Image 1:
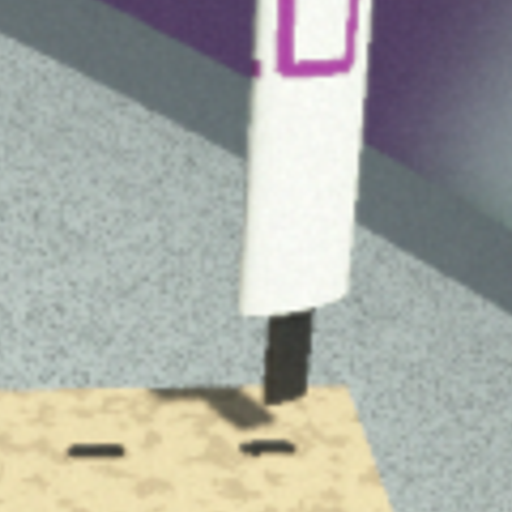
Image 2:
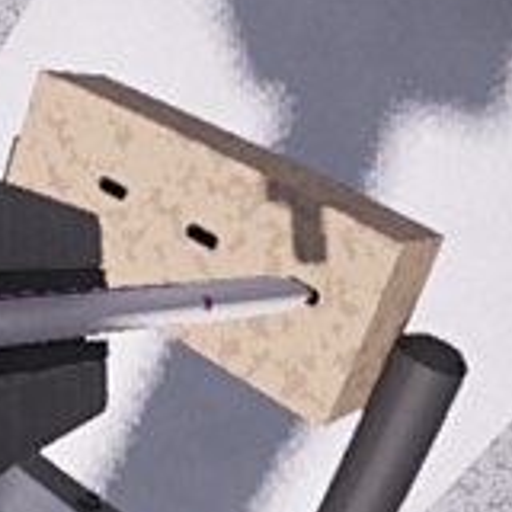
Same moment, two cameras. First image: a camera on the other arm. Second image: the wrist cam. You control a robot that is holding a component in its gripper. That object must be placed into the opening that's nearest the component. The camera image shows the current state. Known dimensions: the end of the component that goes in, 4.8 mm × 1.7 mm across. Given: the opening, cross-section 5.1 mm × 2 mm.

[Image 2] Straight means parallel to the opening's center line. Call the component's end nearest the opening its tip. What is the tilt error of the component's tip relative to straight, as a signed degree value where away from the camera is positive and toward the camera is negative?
+3°
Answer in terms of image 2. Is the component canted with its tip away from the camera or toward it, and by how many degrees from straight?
Tip away from the camera, 3°
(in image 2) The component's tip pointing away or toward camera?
away
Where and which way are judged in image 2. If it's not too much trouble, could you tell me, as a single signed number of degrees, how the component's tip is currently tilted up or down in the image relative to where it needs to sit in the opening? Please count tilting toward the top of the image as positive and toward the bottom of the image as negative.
-3°
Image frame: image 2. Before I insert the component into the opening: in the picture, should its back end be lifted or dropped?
Dropped
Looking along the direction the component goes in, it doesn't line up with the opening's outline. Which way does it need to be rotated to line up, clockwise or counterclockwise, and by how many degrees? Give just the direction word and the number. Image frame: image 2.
clockwise 28
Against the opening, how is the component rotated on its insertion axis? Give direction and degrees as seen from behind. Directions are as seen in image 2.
Anticlockwise 28°
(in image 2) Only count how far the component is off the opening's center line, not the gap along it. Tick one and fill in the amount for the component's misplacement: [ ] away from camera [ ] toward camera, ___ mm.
Toward camera, 2 mm
